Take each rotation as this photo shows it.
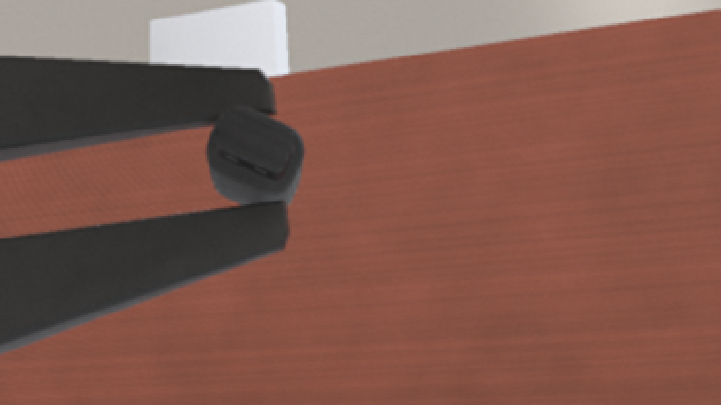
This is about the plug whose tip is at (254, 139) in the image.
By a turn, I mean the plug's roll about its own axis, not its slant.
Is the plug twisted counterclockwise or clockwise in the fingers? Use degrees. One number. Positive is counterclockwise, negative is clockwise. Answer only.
-30
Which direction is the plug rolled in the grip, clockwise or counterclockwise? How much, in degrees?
clockwise, 30°
